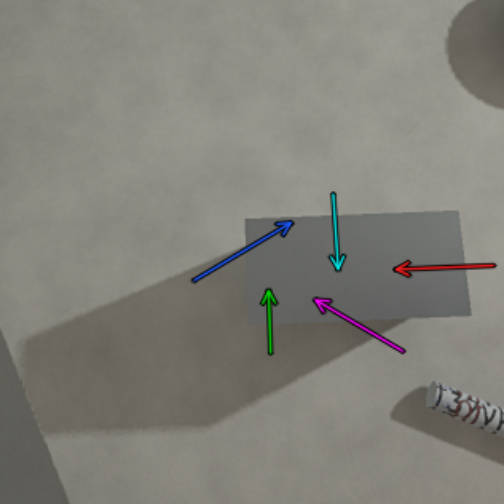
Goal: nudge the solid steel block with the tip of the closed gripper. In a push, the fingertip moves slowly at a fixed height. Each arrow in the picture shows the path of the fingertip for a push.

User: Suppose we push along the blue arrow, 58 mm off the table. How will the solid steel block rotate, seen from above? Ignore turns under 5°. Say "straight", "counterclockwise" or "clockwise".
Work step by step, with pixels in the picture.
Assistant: The push goes from [193, 280] to [290, 223].
In the picture, it goes mostly right.
The center of mass is at [344, 272]. Projected to the push's height, it's at [348, 270].
The push's line passes above the center of mass.
Pushing right, above the center of mass, turns it clockwise.
Answer: clockwise
